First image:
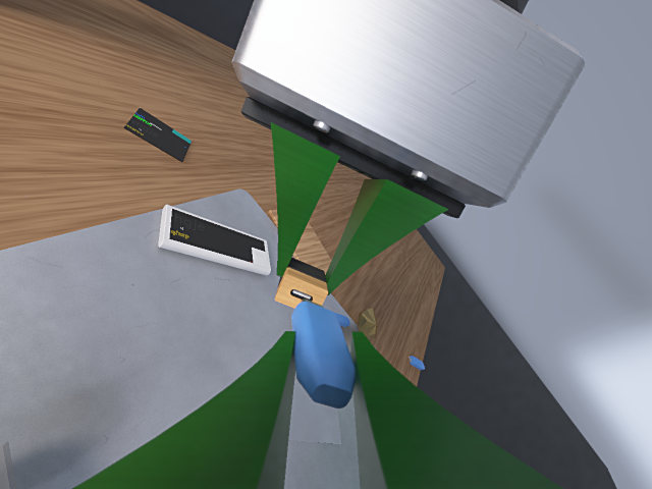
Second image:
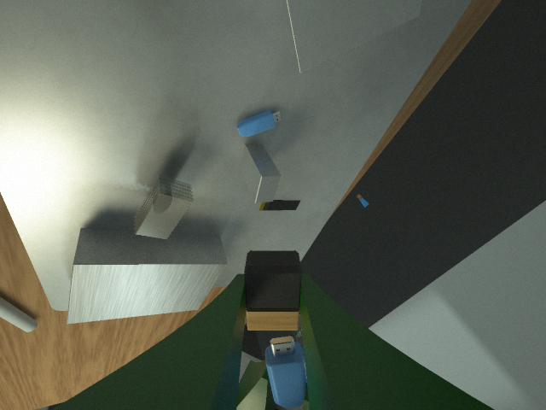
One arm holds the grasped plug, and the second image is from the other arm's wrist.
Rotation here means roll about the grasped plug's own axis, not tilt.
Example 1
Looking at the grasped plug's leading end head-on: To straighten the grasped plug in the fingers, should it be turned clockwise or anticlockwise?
Clockwise
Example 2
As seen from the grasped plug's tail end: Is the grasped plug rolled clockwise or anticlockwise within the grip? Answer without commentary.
Clockwise
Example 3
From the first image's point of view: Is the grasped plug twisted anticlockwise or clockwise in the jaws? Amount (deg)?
Clockwise, 27°
